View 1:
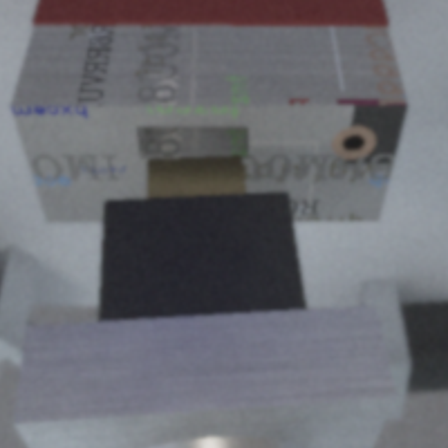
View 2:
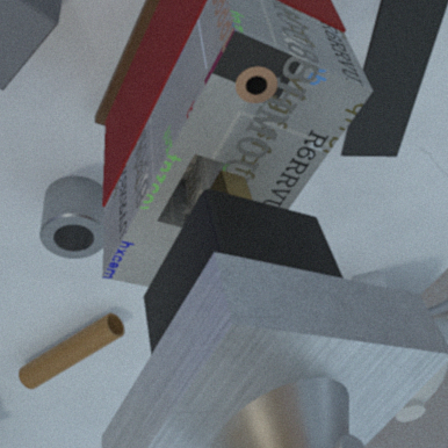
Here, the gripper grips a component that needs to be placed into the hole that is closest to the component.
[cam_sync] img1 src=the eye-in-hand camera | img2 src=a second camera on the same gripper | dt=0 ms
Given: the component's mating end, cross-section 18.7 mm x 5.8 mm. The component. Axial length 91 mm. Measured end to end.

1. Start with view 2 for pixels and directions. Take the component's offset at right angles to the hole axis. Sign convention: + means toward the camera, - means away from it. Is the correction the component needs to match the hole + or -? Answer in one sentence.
The correction is +.
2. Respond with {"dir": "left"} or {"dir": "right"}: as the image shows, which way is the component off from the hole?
{"dir": "right"}
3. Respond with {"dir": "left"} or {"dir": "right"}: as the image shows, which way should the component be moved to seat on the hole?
{"dir": "left"}
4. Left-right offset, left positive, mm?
-4.7 mm
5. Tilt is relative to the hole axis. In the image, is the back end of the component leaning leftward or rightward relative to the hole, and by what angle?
Rightward, 5°
